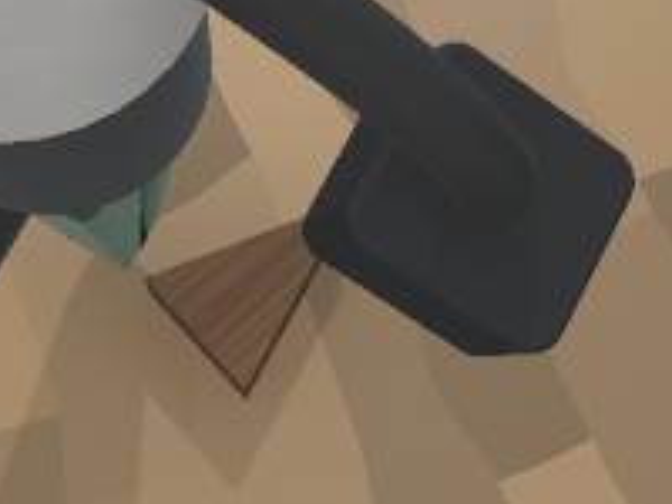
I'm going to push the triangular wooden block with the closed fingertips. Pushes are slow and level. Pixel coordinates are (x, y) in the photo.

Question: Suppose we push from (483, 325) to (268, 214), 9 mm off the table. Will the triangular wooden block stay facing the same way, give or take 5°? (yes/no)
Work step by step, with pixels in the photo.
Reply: In the photo, it goes mostly left.
The center of mass is at (246, 296).
The push's line passes above the center of mass.
Pushing left, above the center of mass, turns it counterclockwise.
Answer: no
